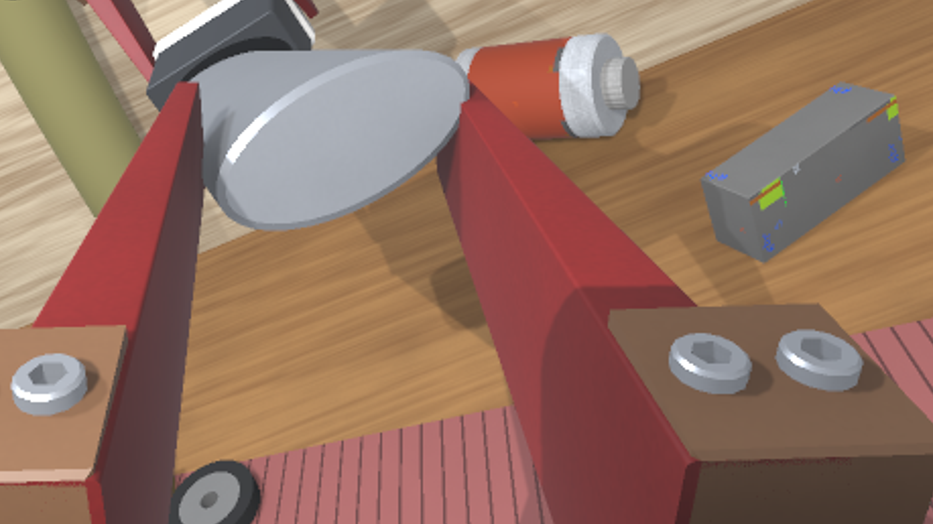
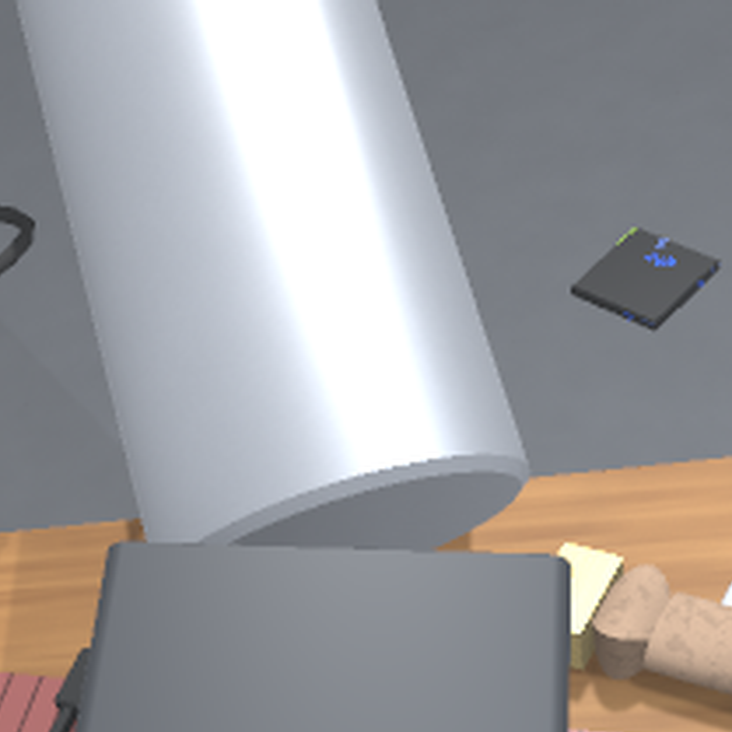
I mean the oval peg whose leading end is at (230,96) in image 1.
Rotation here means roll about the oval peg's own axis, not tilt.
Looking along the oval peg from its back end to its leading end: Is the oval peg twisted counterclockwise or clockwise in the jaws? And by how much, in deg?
25° counterclockwise

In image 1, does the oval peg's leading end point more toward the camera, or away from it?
Away

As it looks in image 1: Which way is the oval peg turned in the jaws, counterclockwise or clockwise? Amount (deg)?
25° counterclockwise
